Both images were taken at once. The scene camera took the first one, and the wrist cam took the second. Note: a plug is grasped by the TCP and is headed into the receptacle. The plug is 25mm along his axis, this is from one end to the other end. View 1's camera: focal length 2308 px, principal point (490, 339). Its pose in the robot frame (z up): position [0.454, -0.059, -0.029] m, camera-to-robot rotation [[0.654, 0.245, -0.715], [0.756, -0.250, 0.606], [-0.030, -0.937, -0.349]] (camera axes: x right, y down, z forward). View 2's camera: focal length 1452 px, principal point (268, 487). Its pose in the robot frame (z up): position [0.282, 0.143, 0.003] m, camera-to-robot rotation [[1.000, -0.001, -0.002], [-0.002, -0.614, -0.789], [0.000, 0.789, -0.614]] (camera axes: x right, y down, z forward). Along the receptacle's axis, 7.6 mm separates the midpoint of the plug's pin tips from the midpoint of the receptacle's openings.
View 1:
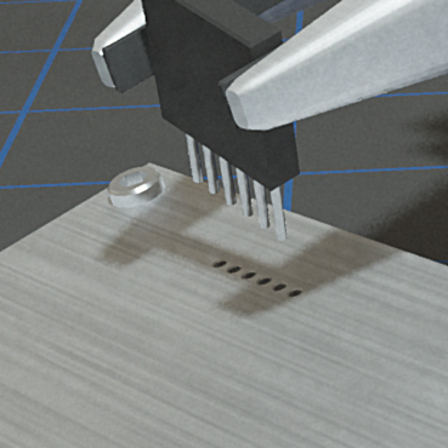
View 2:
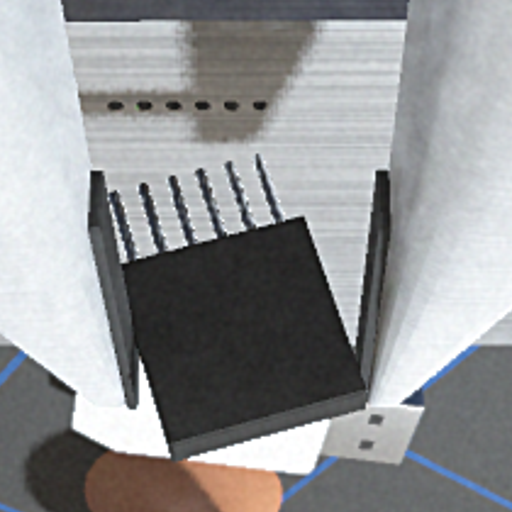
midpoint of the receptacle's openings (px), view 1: (256, 277)
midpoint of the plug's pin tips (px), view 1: (239, 207)
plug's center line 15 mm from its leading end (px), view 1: (220, 85)
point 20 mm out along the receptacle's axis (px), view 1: (193, 99)
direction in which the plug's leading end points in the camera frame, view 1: [0.04, 0.72, 0.69]
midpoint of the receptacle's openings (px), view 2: (187, 106)
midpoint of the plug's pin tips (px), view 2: (185, 175)
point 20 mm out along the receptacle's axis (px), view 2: (183, 309)
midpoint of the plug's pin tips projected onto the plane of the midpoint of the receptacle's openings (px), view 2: (187, 101)
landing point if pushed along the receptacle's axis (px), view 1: (263, 273)

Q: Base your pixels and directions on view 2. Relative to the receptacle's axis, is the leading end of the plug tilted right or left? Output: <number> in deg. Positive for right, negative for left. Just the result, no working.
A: -17

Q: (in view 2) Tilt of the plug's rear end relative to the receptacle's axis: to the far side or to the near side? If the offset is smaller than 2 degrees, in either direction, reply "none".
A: none

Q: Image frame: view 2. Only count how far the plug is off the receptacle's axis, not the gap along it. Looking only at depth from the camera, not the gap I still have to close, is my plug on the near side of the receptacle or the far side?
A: It's on the near side.
